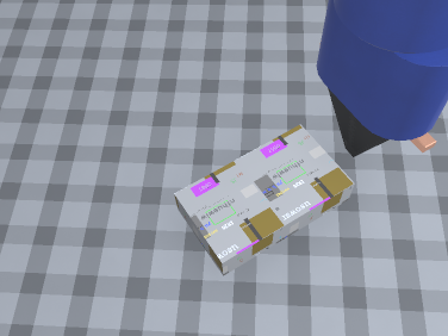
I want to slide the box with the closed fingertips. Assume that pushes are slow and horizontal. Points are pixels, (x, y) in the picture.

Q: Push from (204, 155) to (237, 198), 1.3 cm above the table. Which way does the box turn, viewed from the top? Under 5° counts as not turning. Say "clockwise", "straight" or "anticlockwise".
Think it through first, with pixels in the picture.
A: In the picture, it goes mostly down.
The center of mass is at (263, 196).
The push's line passes left of the center of mass.
Pushing down, left of the center of mass, turns it counterclockwise.
Answer: anticlockwise
